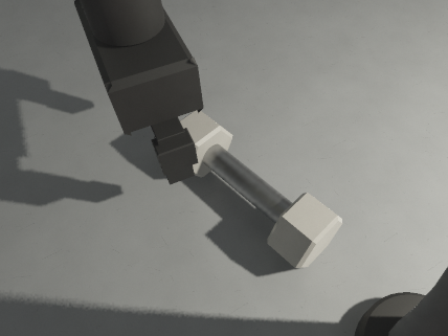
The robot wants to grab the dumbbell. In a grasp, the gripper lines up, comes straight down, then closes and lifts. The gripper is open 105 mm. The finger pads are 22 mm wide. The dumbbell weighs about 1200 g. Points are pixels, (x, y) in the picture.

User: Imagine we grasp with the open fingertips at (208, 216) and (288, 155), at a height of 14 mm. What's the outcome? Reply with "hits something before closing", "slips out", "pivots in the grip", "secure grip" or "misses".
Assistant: secure grip
